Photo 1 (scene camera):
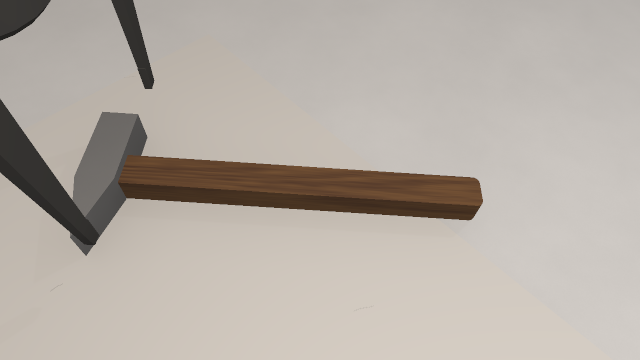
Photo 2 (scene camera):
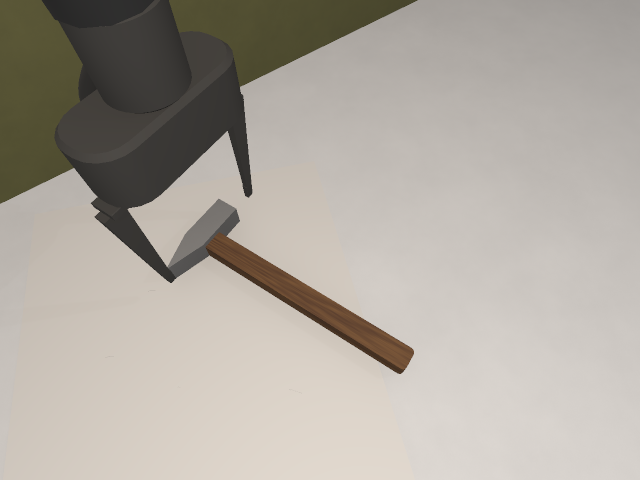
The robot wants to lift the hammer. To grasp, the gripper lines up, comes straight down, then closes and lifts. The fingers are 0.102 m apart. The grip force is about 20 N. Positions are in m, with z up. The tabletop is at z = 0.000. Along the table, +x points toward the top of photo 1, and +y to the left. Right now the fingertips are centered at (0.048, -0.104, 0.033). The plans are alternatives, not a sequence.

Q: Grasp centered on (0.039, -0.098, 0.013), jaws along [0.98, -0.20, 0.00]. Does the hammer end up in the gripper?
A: Yes

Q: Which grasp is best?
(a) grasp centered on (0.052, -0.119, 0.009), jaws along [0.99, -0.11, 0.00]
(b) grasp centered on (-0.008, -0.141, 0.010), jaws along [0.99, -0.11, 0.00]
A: (a)

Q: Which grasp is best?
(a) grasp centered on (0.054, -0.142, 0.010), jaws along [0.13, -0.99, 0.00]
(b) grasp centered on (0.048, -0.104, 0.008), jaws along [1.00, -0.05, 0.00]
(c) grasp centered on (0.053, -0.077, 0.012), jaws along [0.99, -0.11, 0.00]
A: (b)

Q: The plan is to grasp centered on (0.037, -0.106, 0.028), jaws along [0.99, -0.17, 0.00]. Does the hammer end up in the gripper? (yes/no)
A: no

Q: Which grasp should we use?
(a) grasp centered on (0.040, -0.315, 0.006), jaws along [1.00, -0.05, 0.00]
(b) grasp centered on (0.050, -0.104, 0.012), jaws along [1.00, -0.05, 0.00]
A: (b)

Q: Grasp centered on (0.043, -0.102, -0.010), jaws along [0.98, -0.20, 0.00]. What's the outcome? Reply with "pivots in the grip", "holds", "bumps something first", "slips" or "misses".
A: bumps something first

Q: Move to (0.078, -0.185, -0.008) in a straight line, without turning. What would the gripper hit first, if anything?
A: The table
